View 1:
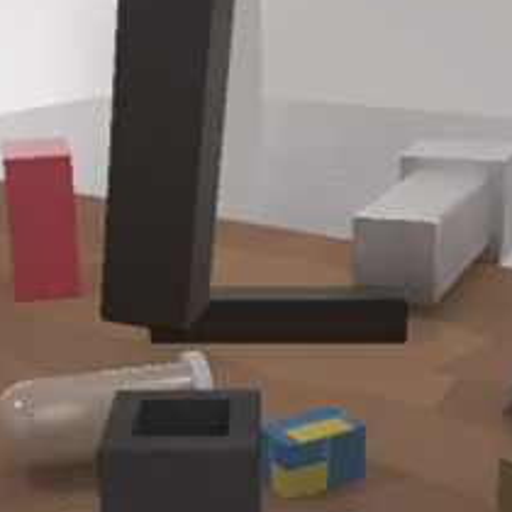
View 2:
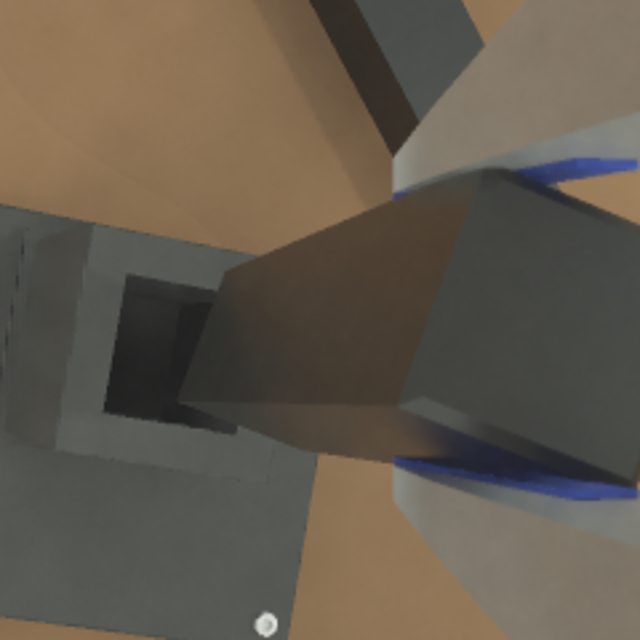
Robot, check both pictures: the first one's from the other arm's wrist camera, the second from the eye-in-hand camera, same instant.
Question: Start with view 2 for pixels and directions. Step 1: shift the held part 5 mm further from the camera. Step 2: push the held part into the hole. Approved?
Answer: No. That move goes the wrong way. Tilt the held part's tail end 6° further from the camera, pivoting on its leading end. Turn it 11° anticlockwise, as seen from its tail end. Shift the held part 5 mm nearer to the camera. Then slide it straight in.
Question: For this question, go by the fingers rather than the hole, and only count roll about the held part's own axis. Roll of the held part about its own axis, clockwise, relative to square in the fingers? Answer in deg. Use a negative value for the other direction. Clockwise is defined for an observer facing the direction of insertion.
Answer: 21
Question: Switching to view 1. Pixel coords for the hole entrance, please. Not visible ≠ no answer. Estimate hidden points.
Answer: (182, 417)
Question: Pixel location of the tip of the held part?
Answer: (155, 316)
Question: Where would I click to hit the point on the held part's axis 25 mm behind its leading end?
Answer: (163, 206)
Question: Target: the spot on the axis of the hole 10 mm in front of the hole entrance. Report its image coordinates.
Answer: (180, 376)
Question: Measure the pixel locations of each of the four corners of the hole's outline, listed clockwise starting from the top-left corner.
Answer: (140, 399), (231, 398), (228, 436), (130, 436)
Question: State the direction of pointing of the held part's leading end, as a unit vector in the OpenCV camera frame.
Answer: [-0.07, 0.93, 0.35]
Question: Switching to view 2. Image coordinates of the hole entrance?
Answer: (181, 355)
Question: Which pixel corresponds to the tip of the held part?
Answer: (262, 361)
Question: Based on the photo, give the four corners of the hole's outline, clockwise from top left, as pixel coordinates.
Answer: (126, 273), (259, 298), (236, 435), (102, 413)
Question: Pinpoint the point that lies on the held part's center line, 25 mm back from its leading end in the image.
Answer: (303, 356)
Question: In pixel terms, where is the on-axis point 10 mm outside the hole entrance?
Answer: (199, 356)
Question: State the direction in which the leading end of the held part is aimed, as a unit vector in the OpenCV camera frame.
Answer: [-0.15, 0.04, 0.99]
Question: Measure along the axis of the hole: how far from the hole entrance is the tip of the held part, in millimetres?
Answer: 25 mm
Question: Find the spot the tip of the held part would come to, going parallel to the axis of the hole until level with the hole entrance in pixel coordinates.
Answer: (213, 358)
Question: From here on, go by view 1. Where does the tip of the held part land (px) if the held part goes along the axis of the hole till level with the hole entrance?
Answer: (160, 417)
